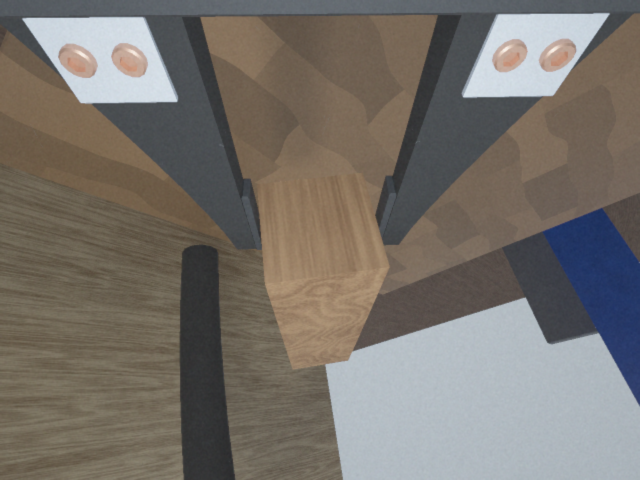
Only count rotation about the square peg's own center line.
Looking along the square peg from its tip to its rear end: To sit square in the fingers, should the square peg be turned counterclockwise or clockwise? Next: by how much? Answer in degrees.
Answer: 7 degrees counterclockwise
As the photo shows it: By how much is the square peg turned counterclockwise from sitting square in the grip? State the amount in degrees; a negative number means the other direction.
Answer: 7
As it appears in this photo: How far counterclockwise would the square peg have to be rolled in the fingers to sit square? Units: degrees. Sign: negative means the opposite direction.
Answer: -7
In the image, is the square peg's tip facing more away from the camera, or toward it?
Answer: Away
